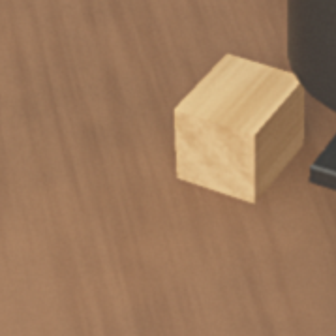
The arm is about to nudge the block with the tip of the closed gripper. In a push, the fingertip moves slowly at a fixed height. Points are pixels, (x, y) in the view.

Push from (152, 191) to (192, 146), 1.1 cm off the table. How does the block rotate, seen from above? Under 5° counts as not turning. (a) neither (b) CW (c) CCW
b
